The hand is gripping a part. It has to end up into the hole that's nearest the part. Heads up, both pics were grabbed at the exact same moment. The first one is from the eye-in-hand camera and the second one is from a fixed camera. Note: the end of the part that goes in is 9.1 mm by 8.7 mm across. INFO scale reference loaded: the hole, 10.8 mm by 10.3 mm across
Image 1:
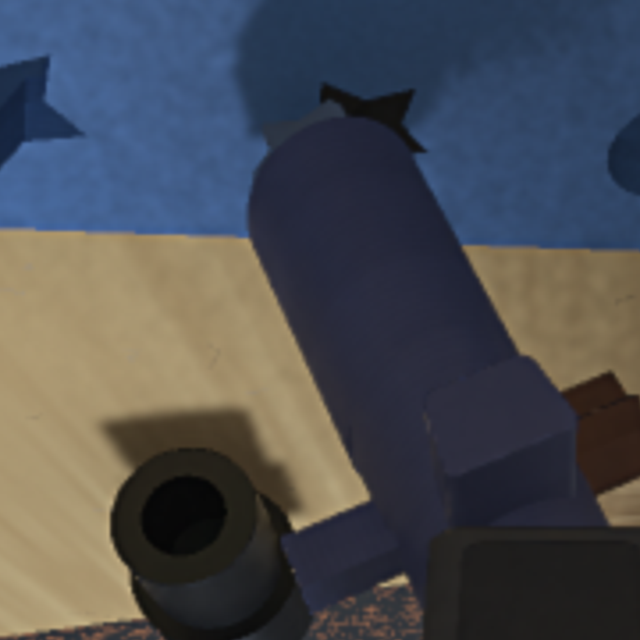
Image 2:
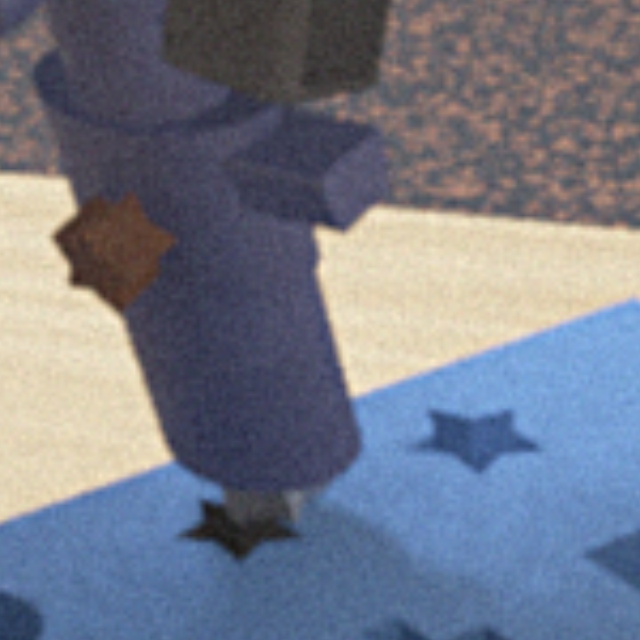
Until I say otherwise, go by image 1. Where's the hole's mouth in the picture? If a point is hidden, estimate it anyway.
(359, 131)
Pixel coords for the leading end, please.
(302, 141)
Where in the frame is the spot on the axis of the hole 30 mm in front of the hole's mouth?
(409, 487)
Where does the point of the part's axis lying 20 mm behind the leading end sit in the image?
(412, 361)
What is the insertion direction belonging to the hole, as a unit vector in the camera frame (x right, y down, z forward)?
[-0.19, -0.80, 0.57]
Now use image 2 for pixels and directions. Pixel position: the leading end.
(280, 497)
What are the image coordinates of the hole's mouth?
(239, 526)
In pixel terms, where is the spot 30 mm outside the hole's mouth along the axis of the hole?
(230, 175)
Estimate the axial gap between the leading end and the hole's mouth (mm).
1.3
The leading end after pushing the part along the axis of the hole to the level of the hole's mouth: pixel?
(280, 510)
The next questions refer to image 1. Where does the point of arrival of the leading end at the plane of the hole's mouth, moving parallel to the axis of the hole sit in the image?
(301, 128)
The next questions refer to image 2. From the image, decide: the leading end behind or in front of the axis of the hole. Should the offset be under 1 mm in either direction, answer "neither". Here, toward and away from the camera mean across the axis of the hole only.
Behind
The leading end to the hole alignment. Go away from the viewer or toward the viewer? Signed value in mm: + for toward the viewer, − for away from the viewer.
+2.5
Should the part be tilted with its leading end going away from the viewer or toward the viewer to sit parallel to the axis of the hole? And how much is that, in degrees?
9 degrees toward
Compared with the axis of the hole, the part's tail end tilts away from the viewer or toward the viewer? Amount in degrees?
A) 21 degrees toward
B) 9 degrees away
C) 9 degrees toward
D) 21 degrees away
C
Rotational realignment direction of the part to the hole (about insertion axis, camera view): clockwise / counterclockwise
clockwise
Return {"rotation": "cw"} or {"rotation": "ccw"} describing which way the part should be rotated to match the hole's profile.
{"rotation": "cw"}
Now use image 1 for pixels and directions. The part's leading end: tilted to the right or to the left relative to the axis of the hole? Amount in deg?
15 degrees left
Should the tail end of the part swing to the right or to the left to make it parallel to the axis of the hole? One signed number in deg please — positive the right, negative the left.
-15
